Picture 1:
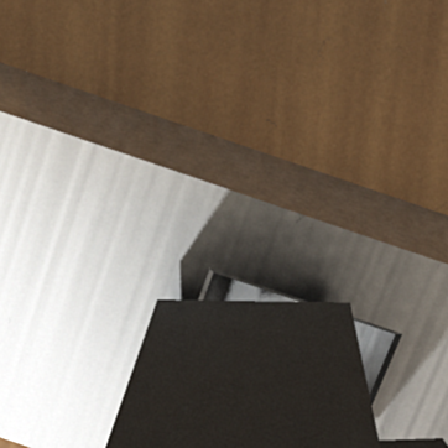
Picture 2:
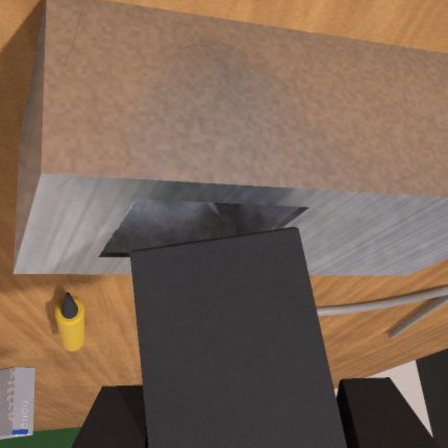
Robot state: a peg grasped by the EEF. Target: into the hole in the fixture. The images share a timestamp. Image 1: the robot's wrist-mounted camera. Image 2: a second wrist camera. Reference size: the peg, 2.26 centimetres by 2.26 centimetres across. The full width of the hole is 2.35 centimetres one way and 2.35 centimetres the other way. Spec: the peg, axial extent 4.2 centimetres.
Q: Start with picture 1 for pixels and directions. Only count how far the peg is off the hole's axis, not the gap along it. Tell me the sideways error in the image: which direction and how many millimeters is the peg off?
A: Left, 2 mm
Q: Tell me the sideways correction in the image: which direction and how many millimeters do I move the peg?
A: Right, 2 mm
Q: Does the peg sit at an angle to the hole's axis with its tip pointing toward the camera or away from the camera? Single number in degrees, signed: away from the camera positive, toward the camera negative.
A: +1.4
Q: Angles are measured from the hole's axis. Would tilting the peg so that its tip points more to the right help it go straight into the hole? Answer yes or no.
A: no
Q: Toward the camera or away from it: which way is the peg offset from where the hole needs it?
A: Toward
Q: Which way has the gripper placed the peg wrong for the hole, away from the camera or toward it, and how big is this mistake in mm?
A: Toward the camera, 2 mm.
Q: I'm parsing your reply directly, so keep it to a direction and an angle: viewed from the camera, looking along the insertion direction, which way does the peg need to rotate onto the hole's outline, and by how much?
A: clockwise 20.5°
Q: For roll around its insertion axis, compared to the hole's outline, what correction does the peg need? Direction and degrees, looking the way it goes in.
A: Clockwise 20.5°
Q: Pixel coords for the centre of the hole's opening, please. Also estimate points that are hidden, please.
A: (271, 388)
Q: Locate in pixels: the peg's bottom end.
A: (254, 388)
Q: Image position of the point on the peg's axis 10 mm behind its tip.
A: (251, 433)
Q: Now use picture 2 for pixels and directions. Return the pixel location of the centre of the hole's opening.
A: (196, 233)
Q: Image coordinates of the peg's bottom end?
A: (213, 258)
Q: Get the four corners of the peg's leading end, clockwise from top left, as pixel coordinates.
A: (133, 249), (294, 226), (278, 266), (148, 285)
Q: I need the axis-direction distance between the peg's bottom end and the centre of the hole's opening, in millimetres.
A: 3 mm
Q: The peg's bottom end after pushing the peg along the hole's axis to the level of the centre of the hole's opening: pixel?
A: (211, 236)
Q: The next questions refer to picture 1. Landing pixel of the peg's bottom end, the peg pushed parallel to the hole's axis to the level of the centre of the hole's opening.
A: (253, 374)
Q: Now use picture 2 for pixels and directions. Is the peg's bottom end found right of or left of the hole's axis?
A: right
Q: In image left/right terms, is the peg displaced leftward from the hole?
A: No
